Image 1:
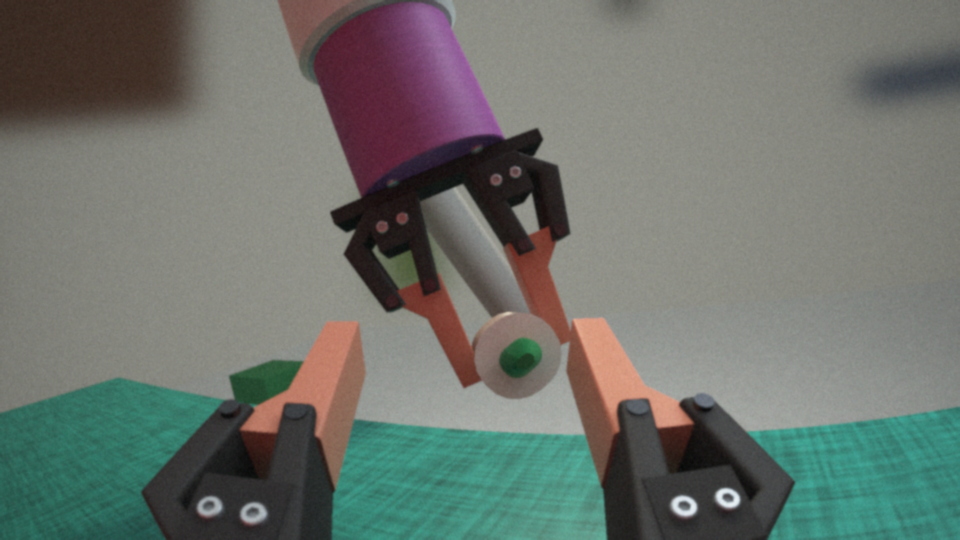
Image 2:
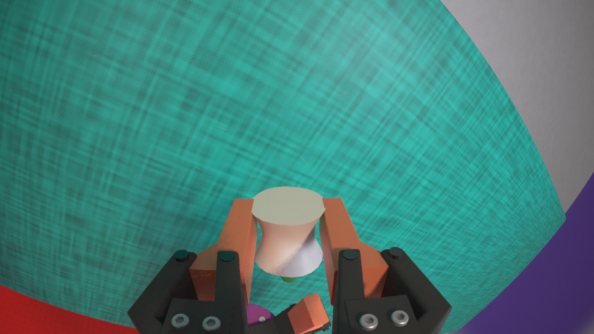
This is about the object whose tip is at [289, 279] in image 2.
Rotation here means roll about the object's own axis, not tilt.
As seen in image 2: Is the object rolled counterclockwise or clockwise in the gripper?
clockwise
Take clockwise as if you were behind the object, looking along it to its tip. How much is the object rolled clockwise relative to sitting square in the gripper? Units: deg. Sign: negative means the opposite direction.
17
